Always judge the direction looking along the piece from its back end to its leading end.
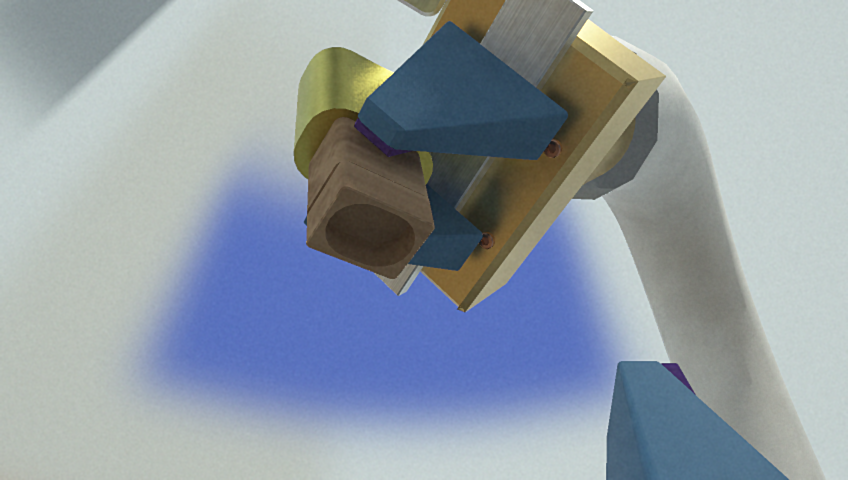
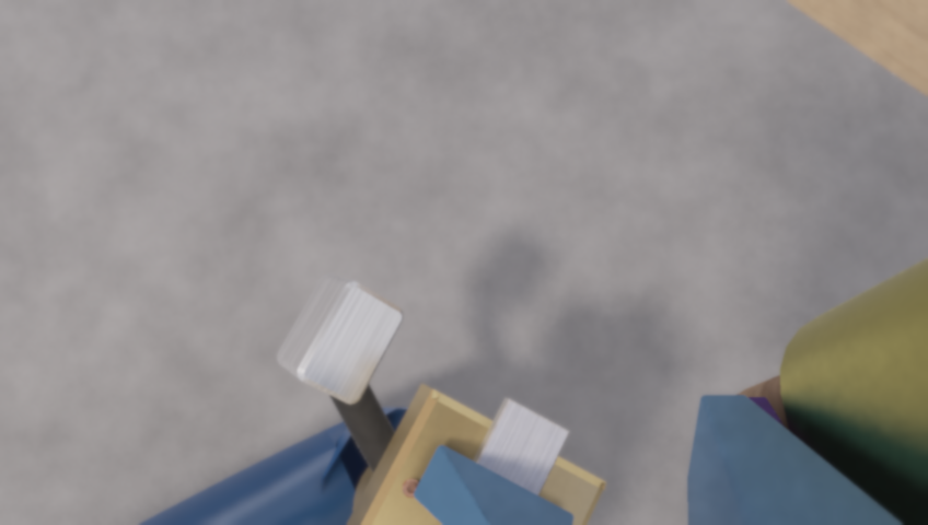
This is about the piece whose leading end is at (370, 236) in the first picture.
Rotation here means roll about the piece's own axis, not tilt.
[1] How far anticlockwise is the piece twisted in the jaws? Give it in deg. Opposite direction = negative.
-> 4.3
